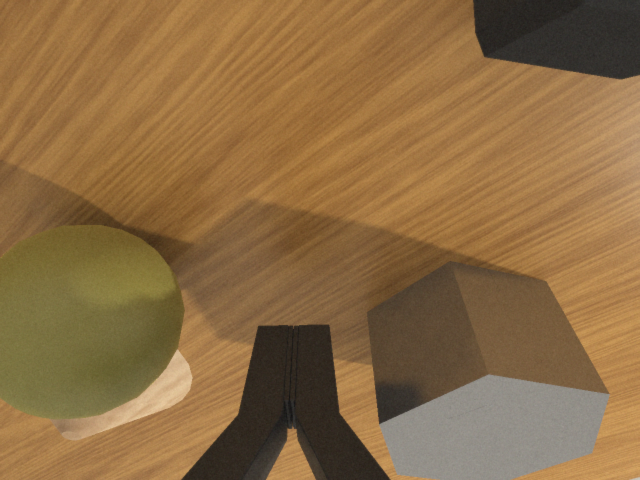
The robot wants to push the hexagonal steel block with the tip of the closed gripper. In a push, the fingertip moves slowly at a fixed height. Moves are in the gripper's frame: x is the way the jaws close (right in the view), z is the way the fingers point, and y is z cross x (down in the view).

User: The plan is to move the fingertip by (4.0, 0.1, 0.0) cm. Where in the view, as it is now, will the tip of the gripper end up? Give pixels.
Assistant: (427, 341)

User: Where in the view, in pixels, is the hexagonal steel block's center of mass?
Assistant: (471, 377)

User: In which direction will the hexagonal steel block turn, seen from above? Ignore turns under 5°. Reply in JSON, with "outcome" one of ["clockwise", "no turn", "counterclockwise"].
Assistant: {"outcome": "clockwise"}

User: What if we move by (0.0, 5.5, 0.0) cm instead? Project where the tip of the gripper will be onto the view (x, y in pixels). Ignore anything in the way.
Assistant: (303, 429)

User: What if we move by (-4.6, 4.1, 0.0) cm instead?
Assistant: (177, 412)
